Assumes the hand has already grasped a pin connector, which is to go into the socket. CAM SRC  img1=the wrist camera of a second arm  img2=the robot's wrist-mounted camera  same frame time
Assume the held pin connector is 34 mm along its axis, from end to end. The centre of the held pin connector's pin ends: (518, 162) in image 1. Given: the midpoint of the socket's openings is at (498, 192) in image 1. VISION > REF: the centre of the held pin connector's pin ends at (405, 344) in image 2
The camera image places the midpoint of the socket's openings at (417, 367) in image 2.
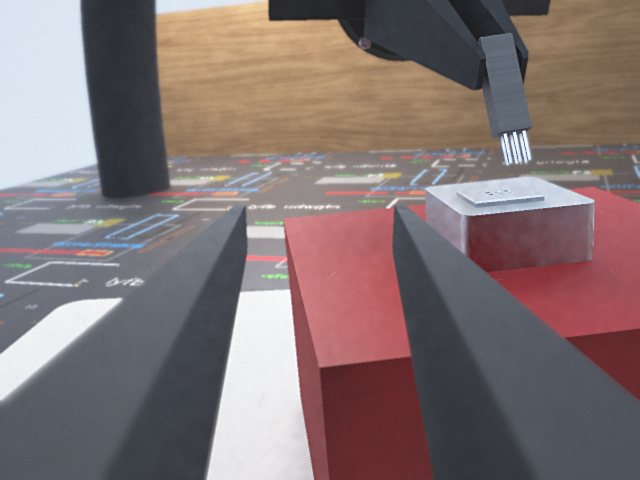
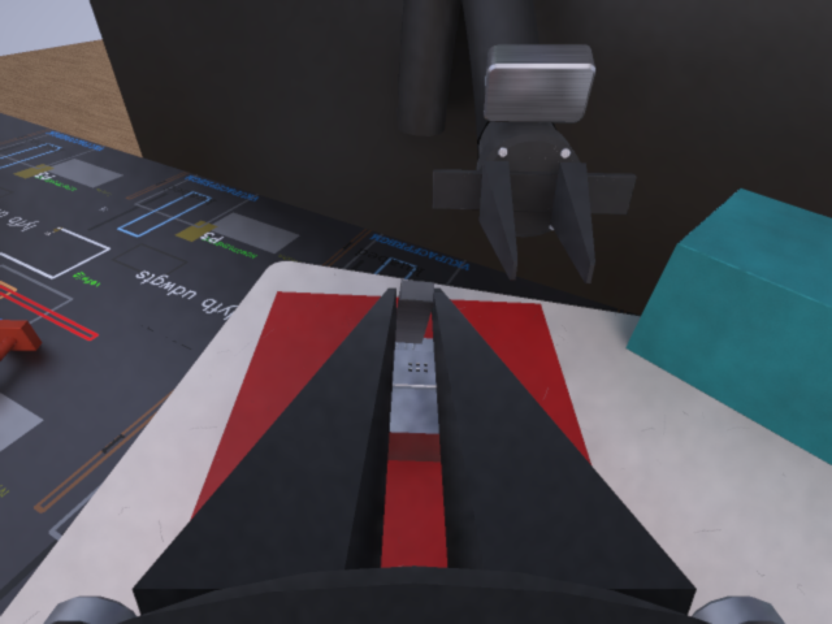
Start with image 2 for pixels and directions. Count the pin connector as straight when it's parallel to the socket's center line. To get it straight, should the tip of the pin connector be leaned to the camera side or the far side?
Lean it 21° to the camera side.
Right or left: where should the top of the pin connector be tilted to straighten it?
left
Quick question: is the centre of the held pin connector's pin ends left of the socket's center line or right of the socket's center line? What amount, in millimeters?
left, 5 mm
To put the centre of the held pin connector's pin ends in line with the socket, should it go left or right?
right
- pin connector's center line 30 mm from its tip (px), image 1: (495, 53)
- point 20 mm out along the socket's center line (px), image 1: (498, 116)
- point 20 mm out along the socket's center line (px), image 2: (421, 321)
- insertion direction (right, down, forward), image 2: [-0.05, 0.76, 0.65]
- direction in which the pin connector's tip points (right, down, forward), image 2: [-0.11, 0.47, 0.88]
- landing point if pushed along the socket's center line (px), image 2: (404, 361)
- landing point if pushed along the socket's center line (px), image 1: (518, 192)
